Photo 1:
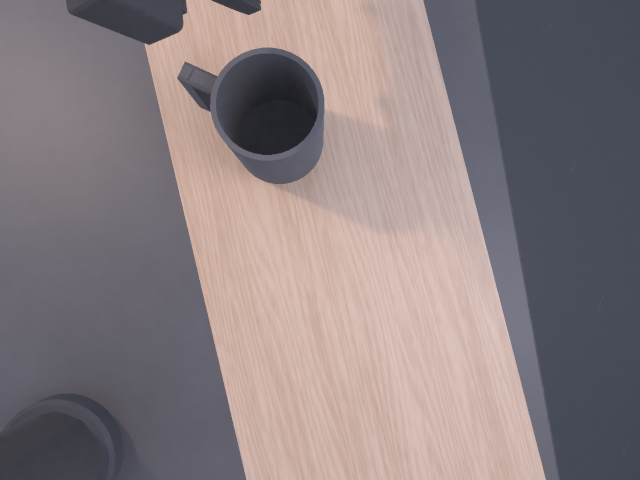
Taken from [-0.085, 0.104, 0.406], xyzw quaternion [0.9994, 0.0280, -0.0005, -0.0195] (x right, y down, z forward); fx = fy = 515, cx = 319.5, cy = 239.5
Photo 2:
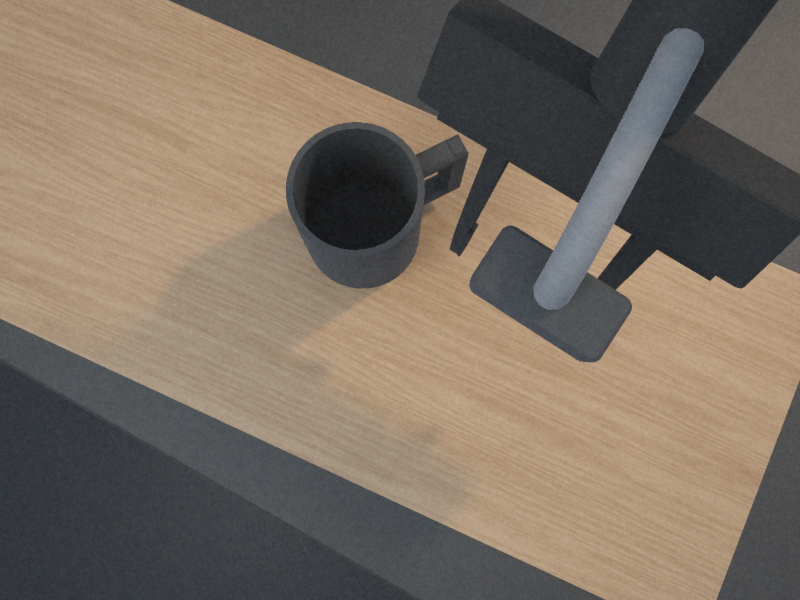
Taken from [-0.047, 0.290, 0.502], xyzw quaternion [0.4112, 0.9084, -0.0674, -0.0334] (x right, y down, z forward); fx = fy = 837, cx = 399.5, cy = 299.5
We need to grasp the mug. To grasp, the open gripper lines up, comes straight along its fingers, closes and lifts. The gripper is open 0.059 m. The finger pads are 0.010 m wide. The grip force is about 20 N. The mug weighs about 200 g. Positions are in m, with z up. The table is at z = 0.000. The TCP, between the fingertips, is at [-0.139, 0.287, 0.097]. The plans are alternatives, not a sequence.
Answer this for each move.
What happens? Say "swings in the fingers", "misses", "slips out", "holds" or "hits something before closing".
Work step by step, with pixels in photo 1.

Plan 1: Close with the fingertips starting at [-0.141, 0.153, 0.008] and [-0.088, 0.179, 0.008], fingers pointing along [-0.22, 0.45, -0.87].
Open fingertips: [251, 192] and [321, 163]
Their height above the table: 0.008 m
Way in: the body of the gripper hits the mug at [216, 129].
Answer: hits something before closing

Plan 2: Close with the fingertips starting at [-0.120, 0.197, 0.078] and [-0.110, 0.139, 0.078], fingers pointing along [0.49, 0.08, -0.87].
Open fingertips: [274, 112] and [283, 203]
Their height above the table: 0.078 m
Way in: clear.
The fingers overlap it by 0.022 m from their tips.
Width at the pads: 0.005 m
Once gripped, the pads press on it about 5° from head-on.
Weight: about 200 g
Center of mass: [266, 122]
The pads can hold that.
Answer: holds

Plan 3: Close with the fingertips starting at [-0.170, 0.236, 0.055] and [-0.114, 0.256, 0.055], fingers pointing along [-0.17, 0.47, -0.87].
Open fingertips: [208, 61] and [290, 38]
Their height above the table: 0.055 m
Way in: a finger hits the mug at [205, 76].
Answer: hits something before closing

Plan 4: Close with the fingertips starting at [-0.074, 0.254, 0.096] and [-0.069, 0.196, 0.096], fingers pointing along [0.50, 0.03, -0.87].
Open fingertips: [352, 15] and [354, 110]
Their height above the table: 0.096 m
Way in: clear.
Between the pads: nothing. They close 0.011 m to the side of it.
Answer: misses

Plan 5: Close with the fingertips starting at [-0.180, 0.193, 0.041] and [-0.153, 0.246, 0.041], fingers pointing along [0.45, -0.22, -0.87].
Open fingertips: [194, 127] and [236, 57]
Their height above the table: 0.041 m
Way in: clear.
The fingers overlap it by 0.033 m from their tips.
Width at the pads: 0.011 m
Once gripped, the pads press on it head-on.
Weight: about 200 g
Center of mass: [266, 122]
The pads can hold that.
Answer: holds

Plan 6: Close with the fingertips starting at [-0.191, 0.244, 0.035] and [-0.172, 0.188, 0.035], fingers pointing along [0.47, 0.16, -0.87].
Open fingertips: [186, 60] and [207, 137]
Their height above the table: 0.035 m
Way in: clear.
The fingers overlap it by 0.011 m from their tips.
They meet a corner or a slope.
That's too steep for friction to hold.
Answer: slips out
